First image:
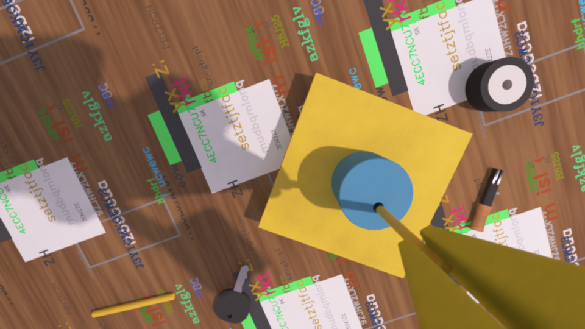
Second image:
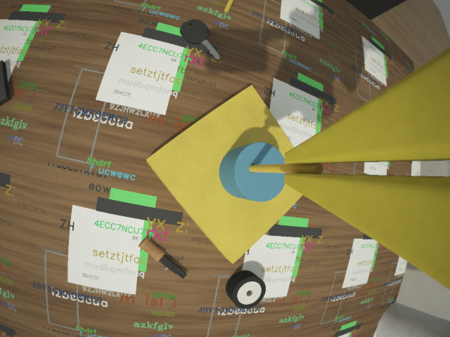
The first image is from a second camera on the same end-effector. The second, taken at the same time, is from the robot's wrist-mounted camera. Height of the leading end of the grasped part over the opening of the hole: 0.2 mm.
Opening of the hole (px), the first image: [378, 207]
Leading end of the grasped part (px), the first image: [380, 209]
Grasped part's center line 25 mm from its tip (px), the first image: [398, 226]
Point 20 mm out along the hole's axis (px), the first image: [390, 220]
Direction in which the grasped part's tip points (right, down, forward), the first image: [-0.03, -0.16, 0.99]
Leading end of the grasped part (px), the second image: [251, 168]
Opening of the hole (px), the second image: [253, 168]
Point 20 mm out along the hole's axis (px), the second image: [269, 167]
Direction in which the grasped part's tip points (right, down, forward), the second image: [-0.35, 0.00, 0.94]
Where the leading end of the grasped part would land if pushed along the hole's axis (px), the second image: [251, 168]
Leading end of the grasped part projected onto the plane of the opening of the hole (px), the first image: [380, 209]

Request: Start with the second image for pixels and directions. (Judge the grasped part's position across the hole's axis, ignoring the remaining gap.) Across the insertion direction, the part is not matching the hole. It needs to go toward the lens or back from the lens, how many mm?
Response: Back from the lens, 1.5 mm.

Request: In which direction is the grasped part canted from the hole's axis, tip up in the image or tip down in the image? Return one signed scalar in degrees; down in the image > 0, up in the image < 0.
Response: -2
